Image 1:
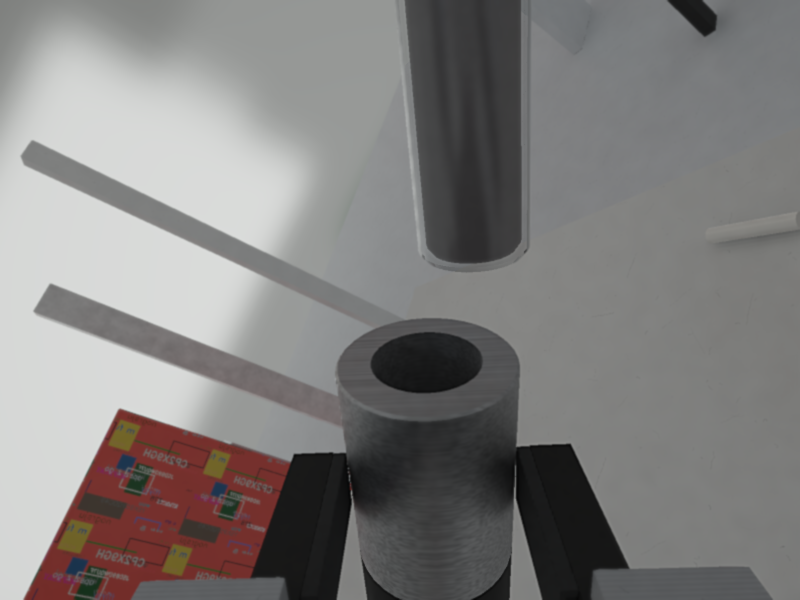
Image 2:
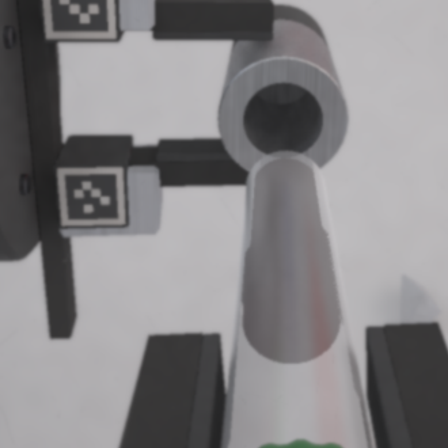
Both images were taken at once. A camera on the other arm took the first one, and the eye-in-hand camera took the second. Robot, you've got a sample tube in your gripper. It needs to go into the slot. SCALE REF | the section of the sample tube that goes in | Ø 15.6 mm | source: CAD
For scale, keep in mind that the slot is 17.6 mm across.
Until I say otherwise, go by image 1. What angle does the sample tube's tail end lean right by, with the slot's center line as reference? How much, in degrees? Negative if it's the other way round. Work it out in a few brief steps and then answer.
Tip at (473, 252)
20 mm back along its center line: (466, 103)
If it were straight, that would be at (473, 103)
The difference has a component of 6.7 px left
At about 8.05 px/mm, that's 6.7 / 8.05 = 0.8 mm
Its tail end leans asin(0.8 / 20) = 2° that way, so its tip points right
=> -2
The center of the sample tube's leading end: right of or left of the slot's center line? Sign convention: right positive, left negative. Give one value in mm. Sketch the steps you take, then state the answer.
Tip at (473, 252), slot at (426, 359)
Gap along the axis ≈ 17.4 mm
Pushed straight in, it lands at (473, 356)
Its miss has a component of 47.7 px right
Scale that way ≈ 6.39 px/mm
Offset = 47.7 / 6.39 = 7.5 mm
=> 7.5
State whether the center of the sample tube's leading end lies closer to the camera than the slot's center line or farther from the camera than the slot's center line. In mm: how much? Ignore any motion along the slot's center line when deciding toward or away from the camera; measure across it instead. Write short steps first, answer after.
Image 1: tip at (473, 252), slot at (426, 359)
Image 2: tip at (285, 186), slot at (283, 120)
Let g be the gap along the axis, d the offset away from image 1's camera, and s the offset to the right in image 1
s ≈ 7.5 mm
In image 1 it looks 14.9 mm out along the axis: 0.84 g + 0.54 d - 0.03 s = 14.9
In image 2 it looks -0.2 mm across the axis (right is positive): 0.99 d - 0.13 s = -0.2
Solving: g = 17.5 mm, d = 0.8 mm
=> farther, 0.8 mm
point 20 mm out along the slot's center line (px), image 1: (420, 239)
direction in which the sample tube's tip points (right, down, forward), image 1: [0.11, 0.89, 0.44]
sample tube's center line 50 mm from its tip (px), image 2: (291, 335)
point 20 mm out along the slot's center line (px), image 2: (284, 156)
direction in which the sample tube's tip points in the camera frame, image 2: [0.00, -0.30, 0.95]
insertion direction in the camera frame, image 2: [0.00, -0.34, 0.94]
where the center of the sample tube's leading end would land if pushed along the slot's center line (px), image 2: (283, 152)
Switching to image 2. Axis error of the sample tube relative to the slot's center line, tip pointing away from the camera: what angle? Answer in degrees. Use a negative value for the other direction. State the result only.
2
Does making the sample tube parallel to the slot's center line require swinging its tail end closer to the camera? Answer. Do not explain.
no
